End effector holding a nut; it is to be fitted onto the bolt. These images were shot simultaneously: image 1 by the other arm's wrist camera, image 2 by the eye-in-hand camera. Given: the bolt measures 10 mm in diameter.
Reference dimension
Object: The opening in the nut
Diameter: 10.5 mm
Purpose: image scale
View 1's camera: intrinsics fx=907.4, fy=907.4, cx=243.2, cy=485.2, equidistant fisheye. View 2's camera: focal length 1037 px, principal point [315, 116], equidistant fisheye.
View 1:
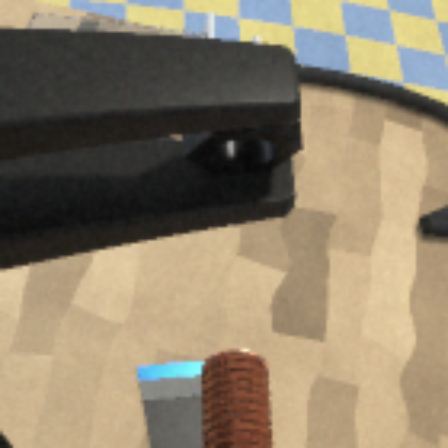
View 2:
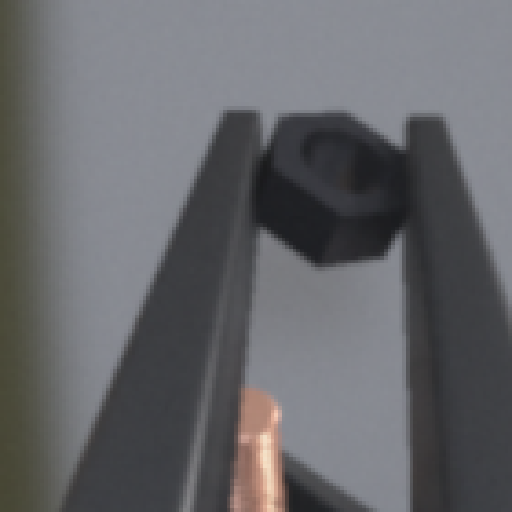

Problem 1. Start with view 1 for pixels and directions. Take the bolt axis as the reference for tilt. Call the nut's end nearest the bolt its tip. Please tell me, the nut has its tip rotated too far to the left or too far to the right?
Too far to the right.

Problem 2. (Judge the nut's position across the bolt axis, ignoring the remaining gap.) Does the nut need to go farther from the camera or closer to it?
Farther from the camera, by 10.8 mm.

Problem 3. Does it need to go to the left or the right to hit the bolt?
left

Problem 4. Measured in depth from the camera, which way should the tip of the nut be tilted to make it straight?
Toward the camera
